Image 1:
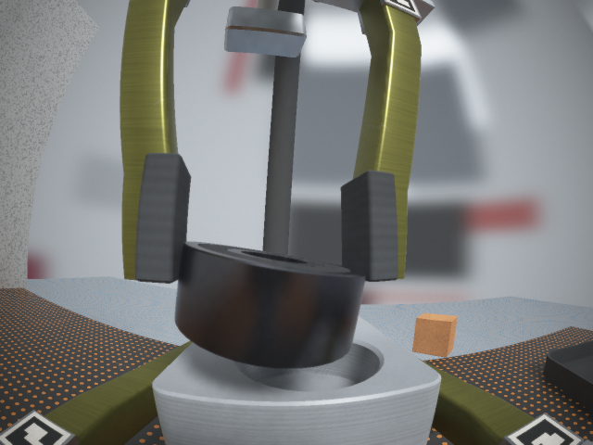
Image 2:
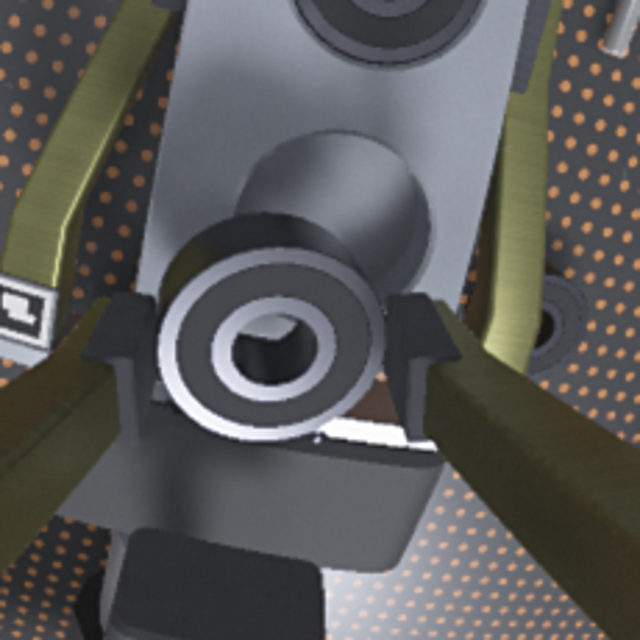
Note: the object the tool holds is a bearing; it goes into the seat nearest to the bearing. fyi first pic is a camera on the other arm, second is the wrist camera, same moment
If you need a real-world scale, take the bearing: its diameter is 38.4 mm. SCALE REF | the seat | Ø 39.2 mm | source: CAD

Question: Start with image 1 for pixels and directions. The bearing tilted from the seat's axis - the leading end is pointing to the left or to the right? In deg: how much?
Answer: Left, 9°
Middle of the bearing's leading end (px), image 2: [262, 308]
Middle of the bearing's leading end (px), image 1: [263, 325]
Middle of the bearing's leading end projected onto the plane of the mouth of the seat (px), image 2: [262, 283]
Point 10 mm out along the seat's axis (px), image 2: [337, 249]
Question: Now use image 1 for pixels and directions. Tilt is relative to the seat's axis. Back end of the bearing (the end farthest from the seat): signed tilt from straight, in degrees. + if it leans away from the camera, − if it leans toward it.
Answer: -3°
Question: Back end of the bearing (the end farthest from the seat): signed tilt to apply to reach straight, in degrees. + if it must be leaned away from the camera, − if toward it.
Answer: 3°
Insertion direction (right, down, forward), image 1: [-0.01, 0.99, -0.13]
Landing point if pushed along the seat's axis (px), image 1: [265, 376]
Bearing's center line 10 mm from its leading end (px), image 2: [270, 335]
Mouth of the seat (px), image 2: [333, 232]
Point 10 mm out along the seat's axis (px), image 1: [309, 321]
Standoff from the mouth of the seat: 13 mm
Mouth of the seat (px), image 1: [308, 355]
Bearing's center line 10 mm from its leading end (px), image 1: [270, 282]
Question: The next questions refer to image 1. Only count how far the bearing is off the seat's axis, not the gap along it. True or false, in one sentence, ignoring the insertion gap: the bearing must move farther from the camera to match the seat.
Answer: True, it must move farther from the camera.
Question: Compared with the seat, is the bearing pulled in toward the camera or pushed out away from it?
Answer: Pulled in
